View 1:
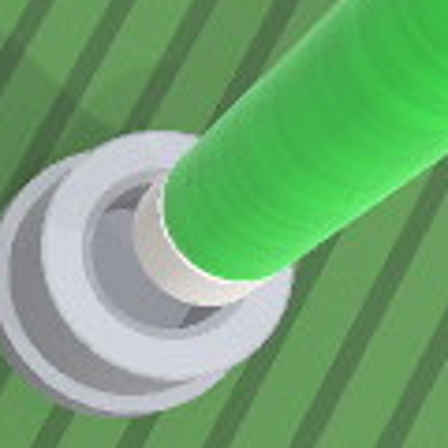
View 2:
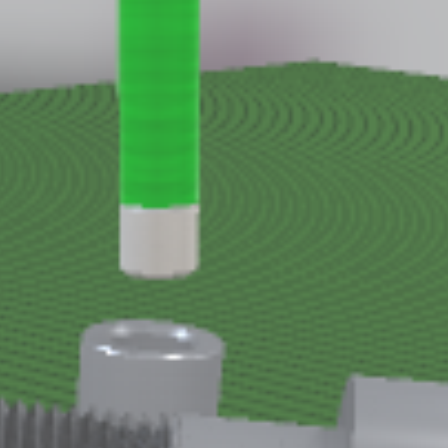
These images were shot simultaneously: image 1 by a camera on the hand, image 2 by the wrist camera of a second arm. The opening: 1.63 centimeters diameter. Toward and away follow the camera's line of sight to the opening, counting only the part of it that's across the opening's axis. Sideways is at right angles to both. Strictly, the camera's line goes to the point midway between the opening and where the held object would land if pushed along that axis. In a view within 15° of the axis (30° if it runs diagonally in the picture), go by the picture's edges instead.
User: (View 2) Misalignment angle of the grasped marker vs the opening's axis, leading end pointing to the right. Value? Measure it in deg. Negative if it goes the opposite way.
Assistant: 4.9

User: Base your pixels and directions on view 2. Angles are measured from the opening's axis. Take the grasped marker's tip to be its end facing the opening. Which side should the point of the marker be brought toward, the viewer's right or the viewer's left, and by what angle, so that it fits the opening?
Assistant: The viewer's left, 4.9°

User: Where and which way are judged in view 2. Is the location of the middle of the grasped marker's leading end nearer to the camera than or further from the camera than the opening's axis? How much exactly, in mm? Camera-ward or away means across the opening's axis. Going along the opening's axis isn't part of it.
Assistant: Further, 0.5 mm

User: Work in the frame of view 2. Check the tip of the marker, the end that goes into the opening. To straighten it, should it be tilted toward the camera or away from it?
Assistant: Away from it

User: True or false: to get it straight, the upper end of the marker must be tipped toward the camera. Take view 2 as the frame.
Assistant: True
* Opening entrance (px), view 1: (168, 253)
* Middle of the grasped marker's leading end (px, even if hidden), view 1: (200, 239)
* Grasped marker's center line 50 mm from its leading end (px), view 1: (356, 108)
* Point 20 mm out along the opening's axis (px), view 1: (213, 227)
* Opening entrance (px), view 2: (153, 337)
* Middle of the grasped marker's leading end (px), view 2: (159, 272)
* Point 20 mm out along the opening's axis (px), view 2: (161, 233)
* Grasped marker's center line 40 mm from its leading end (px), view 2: (158, 47)
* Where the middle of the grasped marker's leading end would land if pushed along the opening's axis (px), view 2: (153, 337)
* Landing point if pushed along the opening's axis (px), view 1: (172, 254)

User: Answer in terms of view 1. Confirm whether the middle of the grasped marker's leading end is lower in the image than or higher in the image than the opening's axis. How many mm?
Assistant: Lower, 0.4 mm

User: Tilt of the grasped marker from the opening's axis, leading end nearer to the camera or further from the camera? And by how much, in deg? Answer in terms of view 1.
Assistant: Nearer, 4.0°
